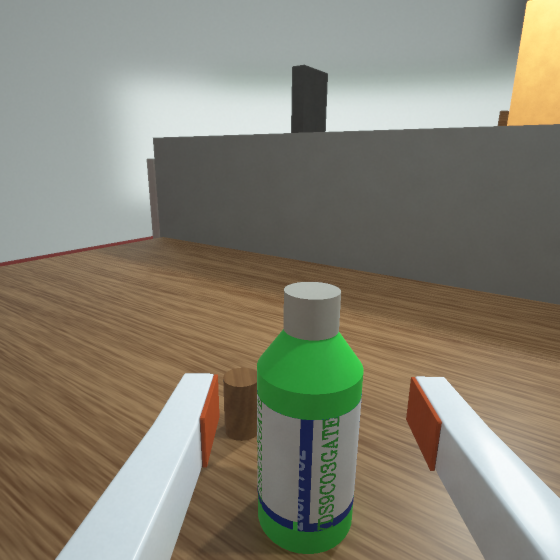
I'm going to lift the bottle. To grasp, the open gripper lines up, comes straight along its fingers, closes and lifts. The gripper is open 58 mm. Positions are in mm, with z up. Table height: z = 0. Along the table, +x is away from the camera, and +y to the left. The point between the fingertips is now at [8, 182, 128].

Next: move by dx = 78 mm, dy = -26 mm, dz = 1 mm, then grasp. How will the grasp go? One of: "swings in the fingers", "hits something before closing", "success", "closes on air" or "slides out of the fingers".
hits something before closing

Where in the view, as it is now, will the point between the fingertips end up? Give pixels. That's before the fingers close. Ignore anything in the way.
[353, 306]

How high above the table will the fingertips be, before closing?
128 mm

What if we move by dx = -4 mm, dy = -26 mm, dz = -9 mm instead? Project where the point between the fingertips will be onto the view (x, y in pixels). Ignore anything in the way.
[398, 430]

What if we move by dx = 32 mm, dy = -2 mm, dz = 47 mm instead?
[317, 226]
